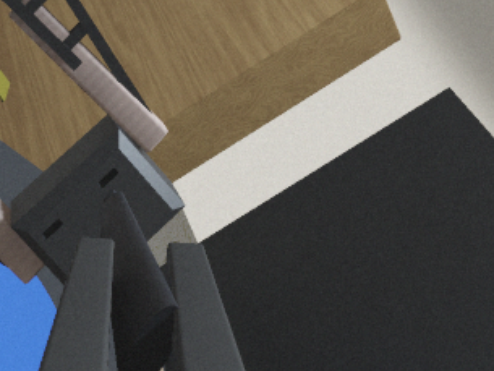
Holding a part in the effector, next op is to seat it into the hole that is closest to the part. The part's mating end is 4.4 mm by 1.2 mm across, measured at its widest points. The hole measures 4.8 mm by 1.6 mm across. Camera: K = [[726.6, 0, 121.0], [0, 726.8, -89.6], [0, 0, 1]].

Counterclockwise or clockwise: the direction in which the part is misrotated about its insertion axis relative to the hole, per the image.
counterclockwise
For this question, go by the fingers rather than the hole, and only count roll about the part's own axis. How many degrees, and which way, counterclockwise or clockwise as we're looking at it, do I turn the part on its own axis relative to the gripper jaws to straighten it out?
30 degrees counterclockwise
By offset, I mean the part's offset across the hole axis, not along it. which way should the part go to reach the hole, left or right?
right
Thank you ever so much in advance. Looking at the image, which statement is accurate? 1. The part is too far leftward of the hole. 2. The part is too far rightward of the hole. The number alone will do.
1
